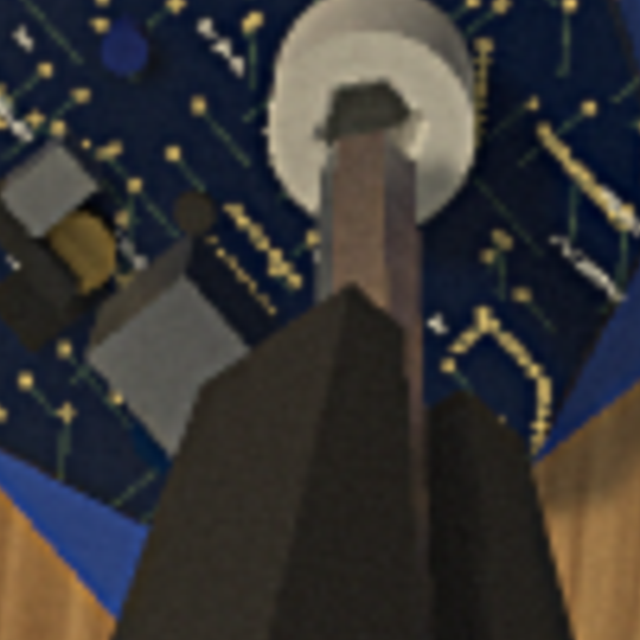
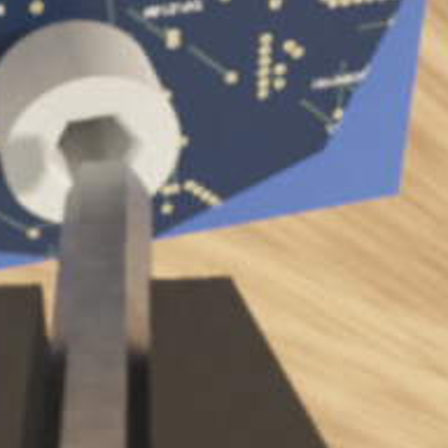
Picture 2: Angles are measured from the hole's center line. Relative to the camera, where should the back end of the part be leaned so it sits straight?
Away from the camera

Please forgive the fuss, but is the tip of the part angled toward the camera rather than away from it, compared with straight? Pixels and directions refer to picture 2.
No

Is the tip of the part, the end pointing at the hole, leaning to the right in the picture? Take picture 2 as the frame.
Yes
